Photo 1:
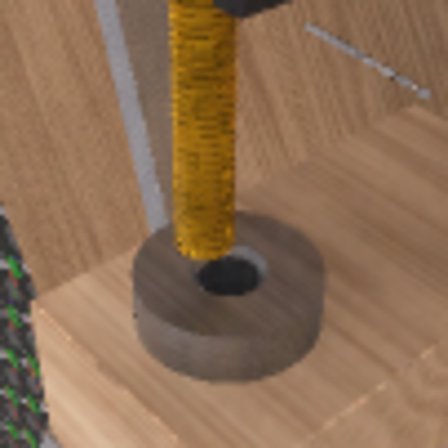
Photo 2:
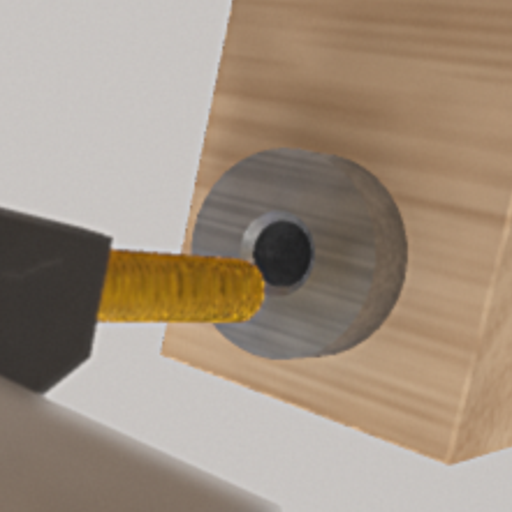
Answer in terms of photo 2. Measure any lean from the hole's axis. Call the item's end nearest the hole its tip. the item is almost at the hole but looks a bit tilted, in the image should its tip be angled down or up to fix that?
its tip should be angled up.

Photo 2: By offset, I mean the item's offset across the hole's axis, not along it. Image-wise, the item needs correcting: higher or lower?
Higher

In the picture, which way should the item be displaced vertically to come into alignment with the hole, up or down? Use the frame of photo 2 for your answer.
Up

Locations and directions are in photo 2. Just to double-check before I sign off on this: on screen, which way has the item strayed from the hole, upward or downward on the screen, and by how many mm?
Downward, 3 mm
